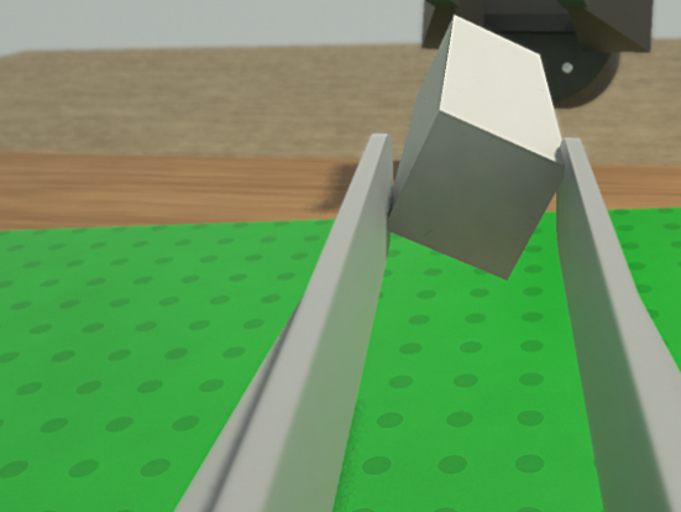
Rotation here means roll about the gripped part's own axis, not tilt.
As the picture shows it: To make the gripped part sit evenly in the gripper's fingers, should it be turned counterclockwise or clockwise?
counterclockwise

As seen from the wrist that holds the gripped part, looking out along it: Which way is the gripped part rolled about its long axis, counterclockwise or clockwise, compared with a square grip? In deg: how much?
24 degrees clockwise
